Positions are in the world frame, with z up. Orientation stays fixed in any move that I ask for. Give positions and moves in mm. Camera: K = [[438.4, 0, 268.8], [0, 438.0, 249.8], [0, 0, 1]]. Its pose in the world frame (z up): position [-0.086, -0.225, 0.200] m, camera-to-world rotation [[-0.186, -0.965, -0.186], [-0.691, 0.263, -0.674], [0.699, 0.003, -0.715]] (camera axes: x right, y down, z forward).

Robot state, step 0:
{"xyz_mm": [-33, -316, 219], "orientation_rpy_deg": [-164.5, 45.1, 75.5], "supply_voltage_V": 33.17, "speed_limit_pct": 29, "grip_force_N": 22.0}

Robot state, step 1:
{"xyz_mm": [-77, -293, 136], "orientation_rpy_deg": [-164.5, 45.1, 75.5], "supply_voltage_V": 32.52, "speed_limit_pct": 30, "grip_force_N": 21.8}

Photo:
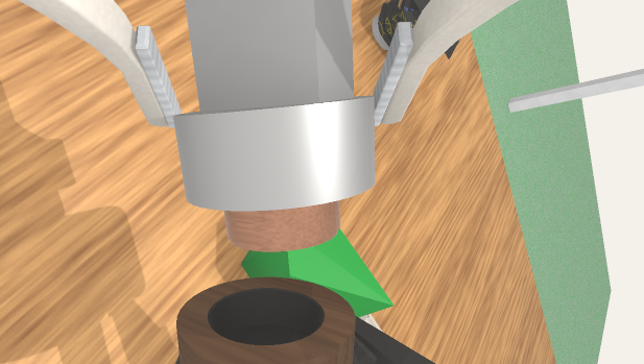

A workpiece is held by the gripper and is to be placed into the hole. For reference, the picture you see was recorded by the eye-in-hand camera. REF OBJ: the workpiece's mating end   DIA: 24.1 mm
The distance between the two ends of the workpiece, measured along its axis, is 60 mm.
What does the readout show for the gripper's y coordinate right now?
-293

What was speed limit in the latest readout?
30%

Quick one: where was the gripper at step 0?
[-33, -316, 219]

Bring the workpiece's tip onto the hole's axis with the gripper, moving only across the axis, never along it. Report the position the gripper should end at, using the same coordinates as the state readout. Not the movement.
[-77, -288, 135]

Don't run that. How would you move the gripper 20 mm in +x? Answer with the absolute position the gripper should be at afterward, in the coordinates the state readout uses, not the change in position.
[-57, -293, 136]
